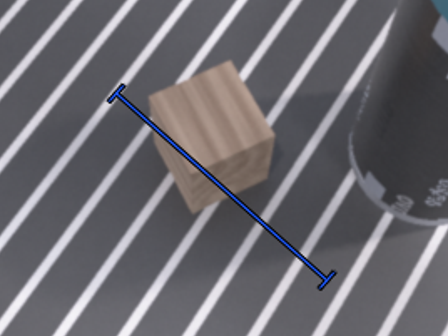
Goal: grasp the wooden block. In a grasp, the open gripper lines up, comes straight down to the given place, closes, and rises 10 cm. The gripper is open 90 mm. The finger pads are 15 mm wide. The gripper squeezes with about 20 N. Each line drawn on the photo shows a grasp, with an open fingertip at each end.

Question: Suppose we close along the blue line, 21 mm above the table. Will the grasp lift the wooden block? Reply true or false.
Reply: true
